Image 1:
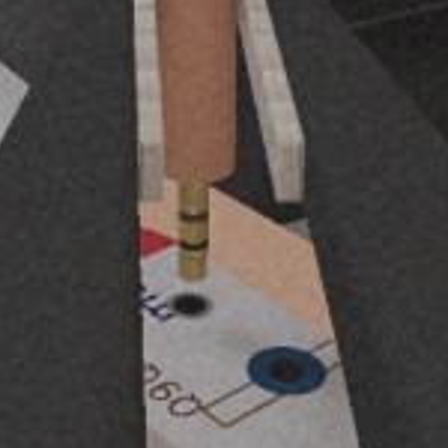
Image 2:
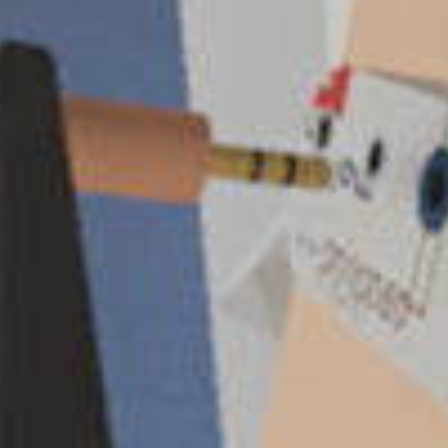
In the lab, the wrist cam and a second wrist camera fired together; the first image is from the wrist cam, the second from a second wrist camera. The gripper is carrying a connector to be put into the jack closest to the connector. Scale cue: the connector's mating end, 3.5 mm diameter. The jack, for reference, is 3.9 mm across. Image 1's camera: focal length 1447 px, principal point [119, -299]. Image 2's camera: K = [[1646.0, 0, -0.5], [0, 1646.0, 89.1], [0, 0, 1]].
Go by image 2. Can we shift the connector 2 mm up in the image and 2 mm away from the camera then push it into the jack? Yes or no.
Yes. It's already straight, so go ahead.
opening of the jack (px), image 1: [189, 305]
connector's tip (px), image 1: [192, 276]
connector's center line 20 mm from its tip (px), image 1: [193, 112]
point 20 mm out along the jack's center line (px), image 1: [191, 143]
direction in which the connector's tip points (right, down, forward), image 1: [0.00, 0.98, 0.19]
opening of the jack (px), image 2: [375, 158]
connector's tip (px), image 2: [328, 174]
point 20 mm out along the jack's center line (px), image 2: [190, 128]
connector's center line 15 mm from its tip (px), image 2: [187, 156]
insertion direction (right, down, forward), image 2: [0.97, 0.16, 0.16]
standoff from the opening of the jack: 6 mm
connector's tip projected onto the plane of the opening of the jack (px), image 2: [381, 183]
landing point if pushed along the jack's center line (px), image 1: [192, 322]
